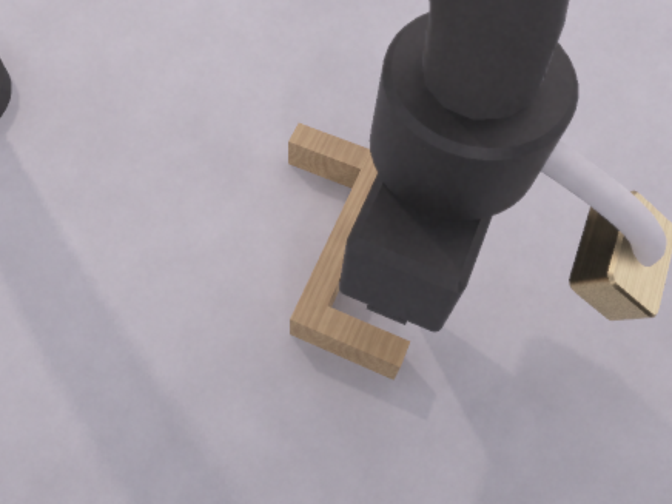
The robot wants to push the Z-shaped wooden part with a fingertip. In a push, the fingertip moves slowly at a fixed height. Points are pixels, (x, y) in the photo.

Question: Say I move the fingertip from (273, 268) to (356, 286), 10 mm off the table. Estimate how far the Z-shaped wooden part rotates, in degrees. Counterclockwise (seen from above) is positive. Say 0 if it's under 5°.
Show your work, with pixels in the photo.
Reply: In the photo, it goes mostly right.
The center of mass is at (343, 244).
The push's line passes below the center of mass.
Pushing right, below the center of mass, turns it counterclockwise.
Answer: 20
